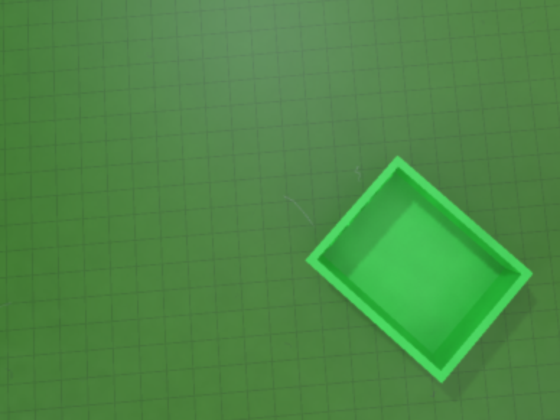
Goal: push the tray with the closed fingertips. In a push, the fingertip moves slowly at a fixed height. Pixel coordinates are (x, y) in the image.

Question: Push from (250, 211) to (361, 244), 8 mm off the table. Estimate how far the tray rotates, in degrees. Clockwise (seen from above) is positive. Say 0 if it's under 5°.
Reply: 0
